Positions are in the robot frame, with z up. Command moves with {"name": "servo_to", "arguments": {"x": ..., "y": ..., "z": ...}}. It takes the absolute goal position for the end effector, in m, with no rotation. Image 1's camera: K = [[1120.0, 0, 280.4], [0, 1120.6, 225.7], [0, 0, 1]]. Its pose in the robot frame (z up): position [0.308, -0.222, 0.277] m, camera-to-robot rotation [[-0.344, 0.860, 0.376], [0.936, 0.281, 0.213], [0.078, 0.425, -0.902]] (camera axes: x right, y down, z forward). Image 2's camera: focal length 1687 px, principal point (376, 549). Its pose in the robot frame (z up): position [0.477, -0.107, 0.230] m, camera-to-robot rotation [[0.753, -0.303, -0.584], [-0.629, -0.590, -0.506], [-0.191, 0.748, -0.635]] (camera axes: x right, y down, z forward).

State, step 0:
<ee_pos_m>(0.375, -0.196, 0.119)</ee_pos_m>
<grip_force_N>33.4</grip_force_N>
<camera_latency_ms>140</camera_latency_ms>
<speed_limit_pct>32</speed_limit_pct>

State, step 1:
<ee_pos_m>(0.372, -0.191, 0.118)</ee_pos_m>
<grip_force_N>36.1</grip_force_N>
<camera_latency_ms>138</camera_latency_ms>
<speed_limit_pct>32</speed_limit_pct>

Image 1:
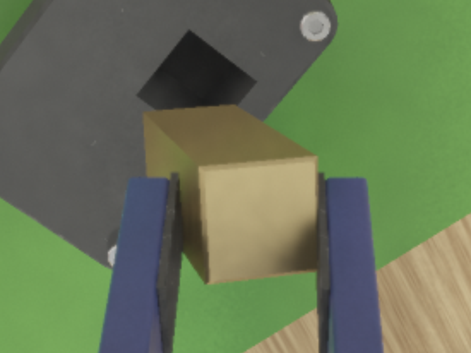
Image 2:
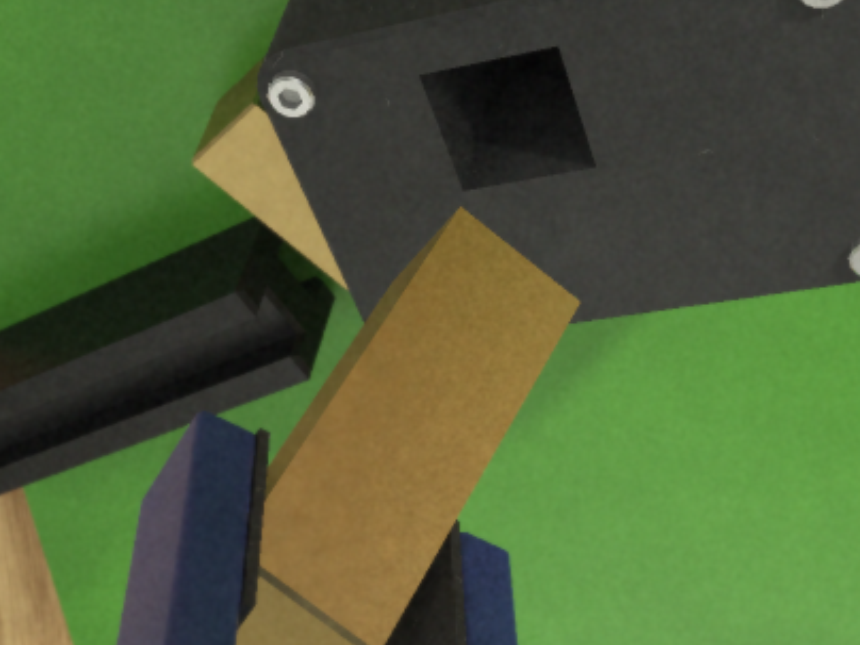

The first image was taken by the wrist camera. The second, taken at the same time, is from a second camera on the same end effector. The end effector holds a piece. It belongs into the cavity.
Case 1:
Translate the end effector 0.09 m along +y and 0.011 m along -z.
{"name": "servo_to", "arguments": {"x": 0.372, "y": -0.101, "z": 0.107}}
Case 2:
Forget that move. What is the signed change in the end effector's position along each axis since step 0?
(-0.003, 0.005, -0.001)
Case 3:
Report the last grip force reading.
36.1 N
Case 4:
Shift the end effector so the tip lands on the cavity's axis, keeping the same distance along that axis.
{"name": "servo_to", "arguments": {"x": 0.370, "y": -0.190, "z": 0.118}}
